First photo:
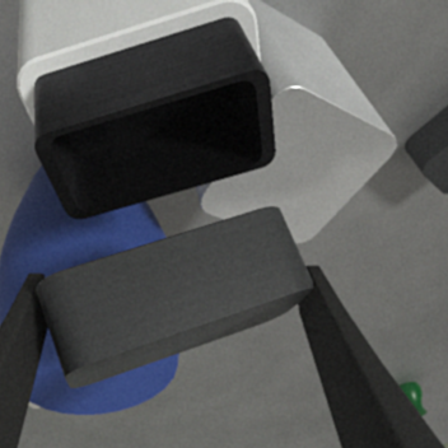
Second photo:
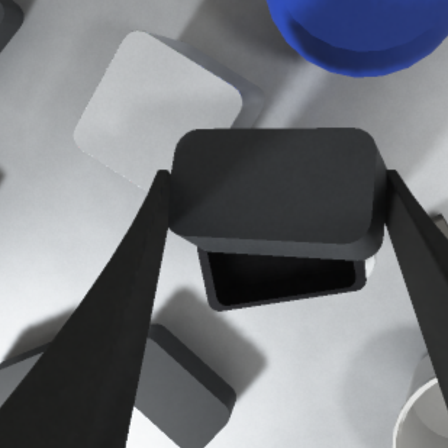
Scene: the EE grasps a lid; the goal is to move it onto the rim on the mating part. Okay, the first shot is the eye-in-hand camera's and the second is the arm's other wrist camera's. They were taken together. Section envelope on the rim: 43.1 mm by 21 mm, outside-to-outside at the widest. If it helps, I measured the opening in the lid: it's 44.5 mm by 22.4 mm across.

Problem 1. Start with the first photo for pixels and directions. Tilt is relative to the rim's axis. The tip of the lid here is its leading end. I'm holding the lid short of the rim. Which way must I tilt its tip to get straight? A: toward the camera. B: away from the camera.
B
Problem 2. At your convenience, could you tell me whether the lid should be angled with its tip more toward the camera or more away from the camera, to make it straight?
Away
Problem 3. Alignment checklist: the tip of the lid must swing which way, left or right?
right
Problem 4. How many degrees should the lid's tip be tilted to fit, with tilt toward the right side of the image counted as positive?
8°
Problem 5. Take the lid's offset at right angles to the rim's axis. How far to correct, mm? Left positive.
-5 mm
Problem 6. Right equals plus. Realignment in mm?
5 mm
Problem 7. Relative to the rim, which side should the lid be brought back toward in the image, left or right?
Right
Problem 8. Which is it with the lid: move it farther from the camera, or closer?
Move it closer to the camera, 17 mm.
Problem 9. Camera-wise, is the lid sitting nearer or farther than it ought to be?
farther
